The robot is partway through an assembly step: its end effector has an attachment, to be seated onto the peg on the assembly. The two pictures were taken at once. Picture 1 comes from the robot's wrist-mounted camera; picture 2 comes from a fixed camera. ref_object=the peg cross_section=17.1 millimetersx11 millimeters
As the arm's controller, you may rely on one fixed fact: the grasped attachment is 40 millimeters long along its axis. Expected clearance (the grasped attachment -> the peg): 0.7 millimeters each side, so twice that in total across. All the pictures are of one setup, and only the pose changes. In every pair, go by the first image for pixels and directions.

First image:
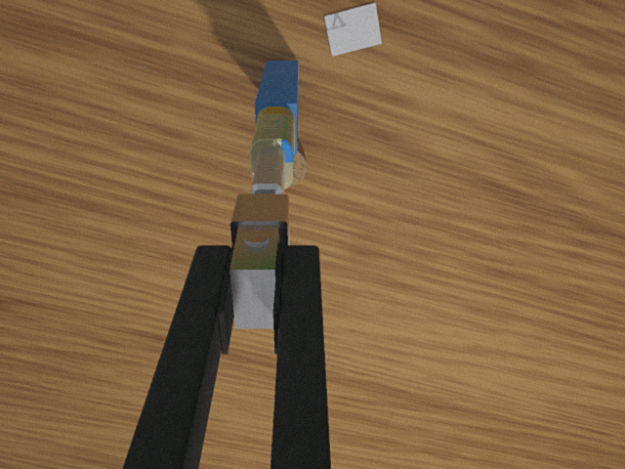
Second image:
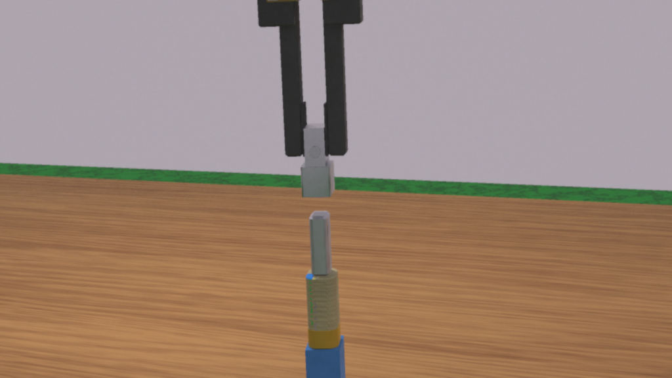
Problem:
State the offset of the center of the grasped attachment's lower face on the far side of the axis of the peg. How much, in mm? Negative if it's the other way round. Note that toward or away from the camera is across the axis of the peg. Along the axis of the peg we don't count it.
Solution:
0.0
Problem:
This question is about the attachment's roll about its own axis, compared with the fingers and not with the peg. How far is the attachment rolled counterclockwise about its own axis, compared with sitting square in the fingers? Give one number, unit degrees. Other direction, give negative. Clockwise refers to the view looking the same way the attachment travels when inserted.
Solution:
0
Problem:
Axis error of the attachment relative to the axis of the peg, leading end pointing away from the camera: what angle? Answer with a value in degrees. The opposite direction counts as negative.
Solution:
0
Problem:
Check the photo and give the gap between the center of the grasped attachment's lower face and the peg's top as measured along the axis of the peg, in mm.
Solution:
11.9

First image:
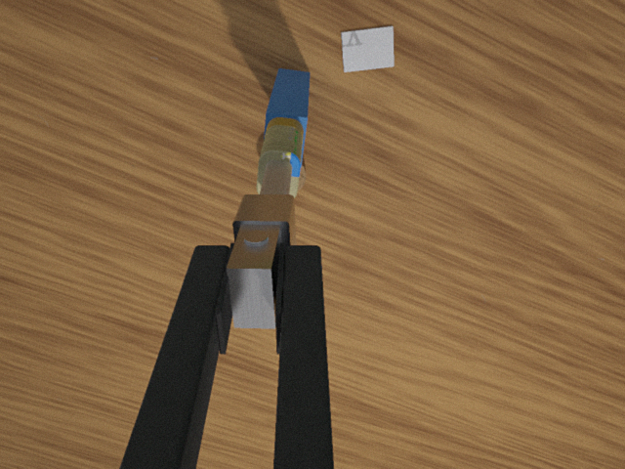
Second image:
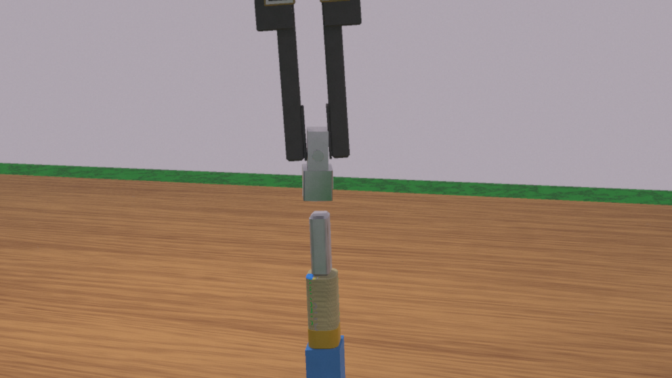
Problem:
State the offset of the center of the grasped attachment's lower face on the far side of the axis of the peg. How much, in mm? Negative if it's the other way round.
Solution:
-4.6
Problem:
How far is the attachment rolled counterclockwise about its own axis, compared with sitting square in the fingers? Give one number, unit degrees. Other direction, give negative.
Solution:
2
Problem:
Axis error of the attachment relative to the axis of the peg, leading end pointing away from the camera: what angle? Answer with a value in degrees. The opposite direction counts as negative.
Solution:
0
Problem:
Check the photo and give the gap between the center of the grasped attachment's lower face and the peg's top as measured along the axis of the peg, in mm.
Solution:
10.6
